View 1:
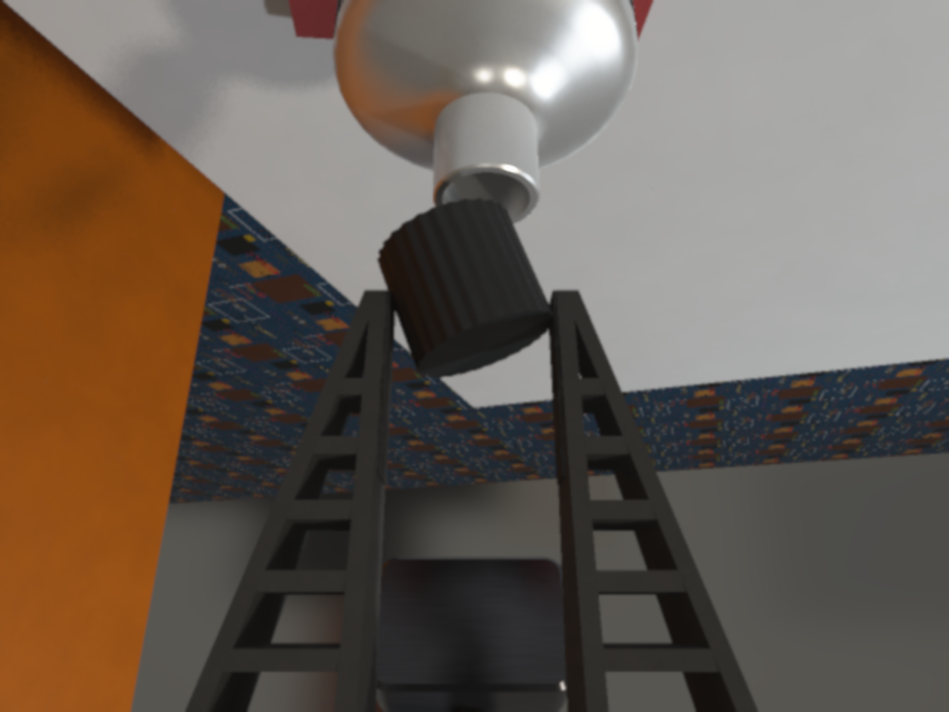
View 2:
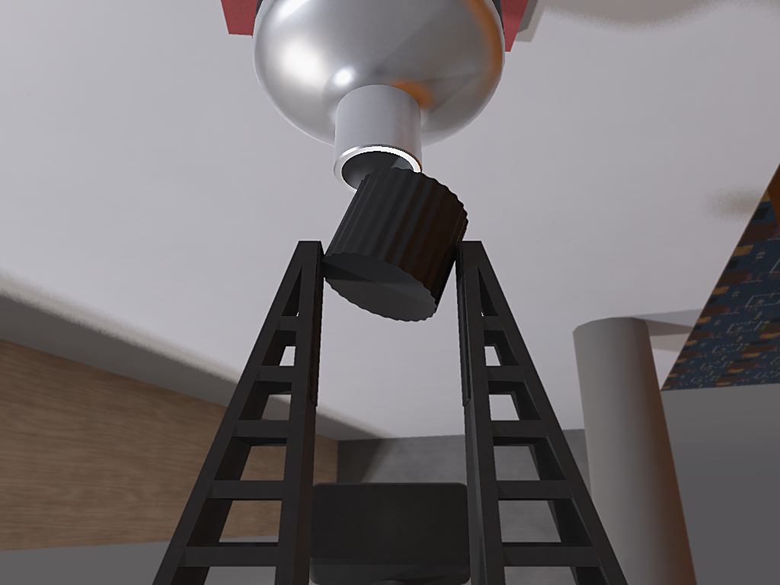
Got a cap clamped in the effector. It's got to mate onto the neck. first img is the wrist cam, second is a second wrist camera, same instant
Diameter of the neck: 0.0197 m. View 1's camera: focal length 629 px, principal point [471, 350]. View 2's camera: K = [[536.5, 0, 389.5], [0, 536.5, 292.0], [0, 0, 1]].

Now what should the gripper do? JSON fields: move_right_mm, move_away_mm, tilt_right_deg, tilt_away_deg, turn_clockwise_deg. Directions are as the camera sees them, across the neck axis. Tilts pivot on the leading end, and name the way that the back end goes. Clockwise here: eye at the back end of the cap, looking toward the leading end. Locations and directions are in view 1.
{"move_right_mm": 7.6, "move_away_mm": 0.0, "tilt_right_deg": -21, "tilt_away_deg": -4, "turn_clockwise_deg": 0}
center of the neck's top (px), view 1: [486, 200]
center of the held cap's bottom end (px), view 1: [444, 241]
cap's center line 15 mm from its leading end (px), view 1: [473, 314]
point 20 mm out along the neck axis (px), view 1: [487, 297]
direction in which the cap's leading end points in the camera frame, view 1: [-0.35, -0.89, 0.29]
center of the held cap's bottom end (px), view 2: [412, 208]
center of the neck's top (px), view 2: [377, 173]
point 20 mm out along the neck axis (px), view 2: [377, 254]
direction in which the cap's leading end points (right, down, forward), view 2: [0.35, -0.83, 0.43]
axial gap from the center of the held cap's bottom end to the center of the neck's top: 9 mm
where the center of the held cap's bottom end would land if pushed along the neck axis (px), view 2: [412, 174]
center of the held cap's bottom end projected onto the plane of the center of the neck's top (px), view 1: [444, 200]
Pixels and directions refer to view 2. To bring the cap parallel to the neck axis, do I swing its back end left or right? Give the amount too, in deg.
20° right
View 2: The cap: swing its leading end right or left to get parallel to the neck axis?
left
